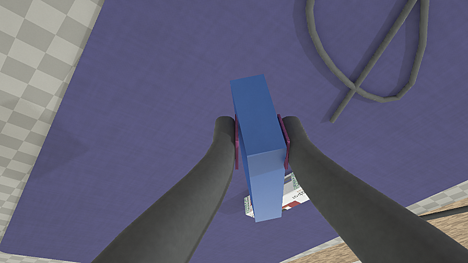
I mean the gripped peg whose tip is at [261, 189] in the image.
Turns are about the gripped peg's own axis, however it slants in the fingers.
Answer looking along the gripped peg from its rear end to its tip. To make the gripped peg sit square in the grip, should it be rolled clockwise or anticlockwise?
Clockwise
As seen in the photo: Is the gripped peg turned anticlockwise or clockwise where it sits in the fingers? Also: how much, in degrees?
Anticlockwise, 10 deg
